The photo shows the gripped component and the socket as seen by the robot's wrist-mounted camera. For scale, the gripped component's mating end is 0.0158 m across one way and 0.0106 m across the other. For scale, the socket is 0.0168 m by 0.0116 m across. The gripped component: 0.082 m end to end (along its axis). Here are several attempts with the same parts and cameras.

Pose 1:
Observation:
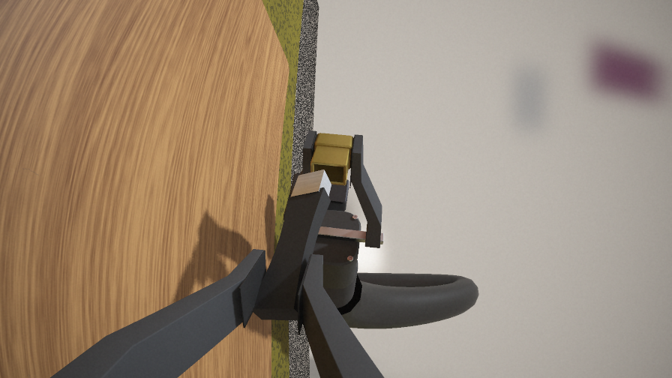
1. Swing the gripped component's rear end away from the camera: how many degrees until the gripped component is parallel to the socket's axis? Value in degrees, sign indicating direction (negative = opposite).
2
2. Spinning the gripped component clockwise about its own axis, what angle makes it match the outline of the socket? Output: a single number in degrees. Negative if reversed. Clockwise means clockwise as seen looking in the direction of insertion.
22
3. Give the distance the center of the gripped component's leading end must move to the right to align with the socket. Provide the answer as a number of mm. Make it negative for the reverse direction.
6.6
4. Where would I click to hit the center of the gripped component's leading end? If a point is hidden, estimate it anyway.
(315, 179)
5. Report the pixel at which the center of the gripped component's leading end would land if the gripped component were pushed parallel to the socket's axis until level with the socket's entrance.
(317, 171)

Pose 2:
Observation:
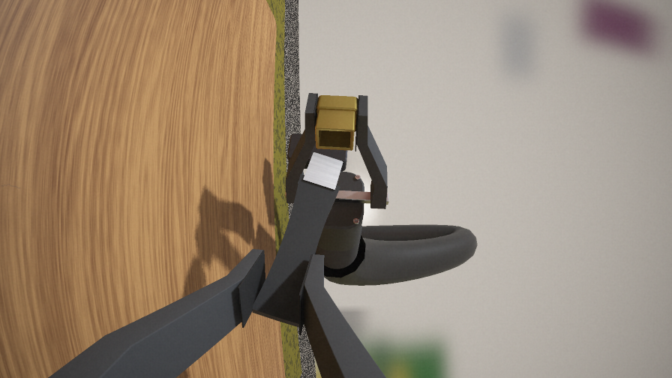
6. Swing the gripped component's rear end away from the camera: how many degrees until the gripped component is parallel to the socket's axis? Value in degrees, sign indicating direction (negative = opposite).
-3
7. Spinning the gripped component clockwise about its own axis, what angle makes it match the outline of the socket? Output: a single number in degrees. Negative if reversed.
-12
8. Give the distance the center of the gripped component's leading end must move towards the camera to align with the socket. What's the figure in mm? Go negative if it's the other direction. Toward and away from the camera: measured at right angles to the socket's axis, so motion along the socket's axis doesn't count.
5.1
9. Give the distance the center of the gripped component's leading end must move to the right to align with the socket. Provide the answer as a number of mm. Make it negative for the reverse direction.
2.8
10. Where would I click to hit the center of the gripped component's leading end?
(326, 162)
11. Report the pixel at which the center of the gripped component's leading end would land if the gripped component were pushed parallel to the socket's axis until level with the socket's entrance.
(328, 146)

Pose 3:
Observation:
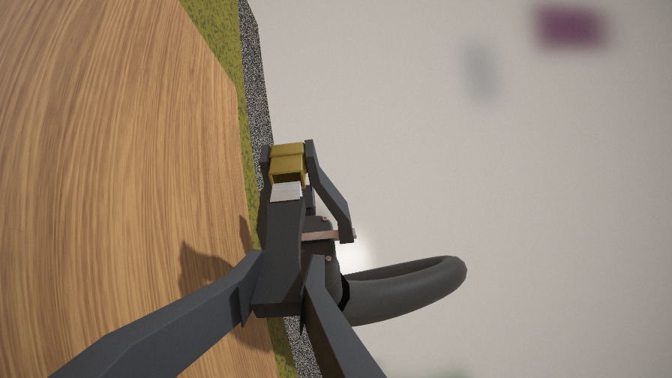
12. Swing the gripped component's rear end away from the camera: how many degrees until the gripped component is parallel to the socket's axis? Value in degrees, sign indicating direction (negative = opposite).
9
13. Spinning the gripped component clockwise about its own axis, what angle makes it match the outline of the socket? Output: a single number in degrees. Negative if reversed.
-1
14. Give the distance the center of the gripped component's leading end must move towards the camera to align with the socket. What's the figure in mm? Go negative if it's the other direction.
-2.0
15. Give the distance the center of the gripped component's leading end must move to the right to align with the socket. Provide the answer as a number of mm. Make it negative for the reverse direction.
-0.7
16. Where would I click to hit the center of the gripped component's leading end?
(288, 189)
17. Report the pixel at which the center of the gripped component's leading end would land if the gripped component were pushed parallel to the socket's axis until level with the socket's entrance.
(288, 179)

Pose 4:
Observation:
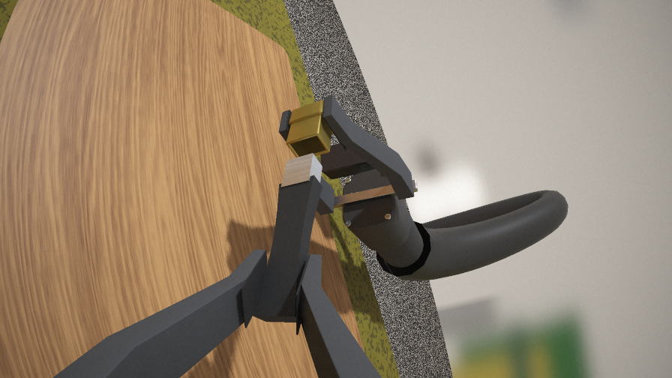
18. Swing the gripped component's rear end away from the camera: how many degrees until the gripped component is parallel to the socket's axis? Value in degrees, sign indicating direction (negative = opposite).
0
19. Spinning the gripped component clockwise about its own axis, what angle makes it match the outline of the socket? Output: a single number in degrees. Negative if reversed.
0
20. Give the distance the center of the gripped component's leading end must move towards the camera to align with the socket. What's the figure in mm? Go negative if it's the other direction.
-0.1
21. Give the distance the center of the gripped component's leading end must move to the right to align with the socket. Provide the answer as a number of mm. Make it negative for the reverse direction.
0.1
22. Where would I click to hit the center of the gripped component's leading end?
(304, 162)
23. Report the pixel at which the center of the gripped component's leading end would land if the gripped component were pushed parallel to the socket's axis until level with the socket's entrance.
(307, 147)

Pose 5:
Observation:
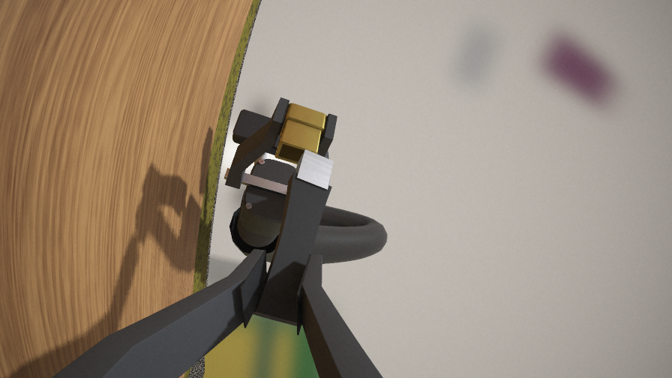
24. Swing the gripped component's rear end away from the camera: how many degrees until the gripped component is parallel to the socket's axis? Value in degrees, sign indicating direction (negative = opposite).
2
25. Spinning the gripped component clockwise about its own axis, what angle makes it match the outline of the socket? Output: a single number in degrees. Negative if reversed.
-3
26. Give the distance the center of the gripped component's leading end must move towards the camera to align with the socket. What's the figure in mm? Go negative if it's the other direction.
-3.6
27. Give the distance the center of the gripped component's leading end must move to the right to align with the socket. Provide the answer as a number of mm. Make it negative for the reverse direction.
-11.1
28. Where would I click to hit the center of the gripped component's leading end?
(315, 160)
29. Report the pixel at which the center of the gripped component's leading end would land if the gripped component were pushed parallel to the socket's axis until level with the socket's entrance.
(316, 155)

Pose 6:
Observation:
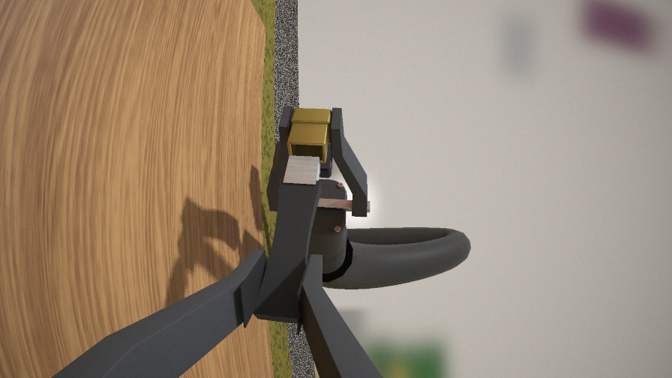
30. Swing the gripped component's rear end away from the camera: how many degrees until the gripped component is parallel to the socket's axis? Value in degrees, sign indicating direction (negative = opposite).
0
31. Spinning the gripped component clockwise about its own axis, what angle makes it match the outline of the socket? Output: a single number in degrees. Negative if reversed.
0
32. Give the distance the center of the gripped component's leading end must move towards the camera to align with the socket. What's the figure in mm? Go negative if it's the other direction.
0.0
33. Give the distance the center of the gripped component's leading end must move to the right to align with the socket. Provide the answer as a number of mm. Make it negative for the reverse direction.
0.0
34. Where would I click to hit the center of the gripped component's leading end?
(305, 162)
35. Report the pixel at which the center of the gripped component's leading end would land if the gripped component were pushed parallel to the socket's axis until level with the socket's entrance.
(306, 153)
